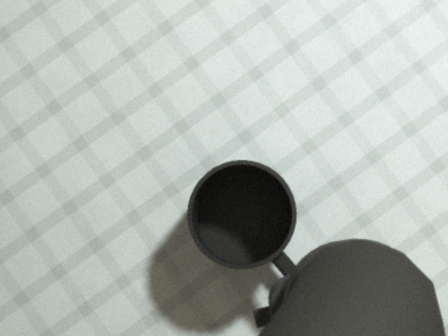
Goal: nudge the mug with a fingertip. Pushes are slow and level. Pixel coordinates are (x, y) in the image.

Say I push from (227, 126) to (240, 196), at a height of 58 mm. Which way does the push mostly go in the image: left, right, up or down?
down

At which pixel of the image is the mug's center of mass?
(247, 222)

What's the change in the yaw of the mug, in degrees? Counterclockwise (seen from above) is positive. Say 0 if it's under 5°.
0
